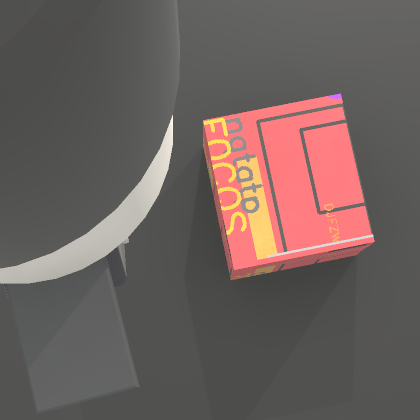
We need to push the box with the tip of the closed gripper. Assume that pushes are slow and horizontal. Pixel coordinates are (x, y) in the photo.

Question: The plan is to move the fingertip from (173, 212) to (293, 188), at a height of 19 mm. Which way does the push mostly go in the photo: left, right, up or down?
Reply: right

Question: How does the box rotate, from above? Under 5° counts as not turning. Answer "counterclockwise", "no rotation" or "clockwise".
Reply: no rotation
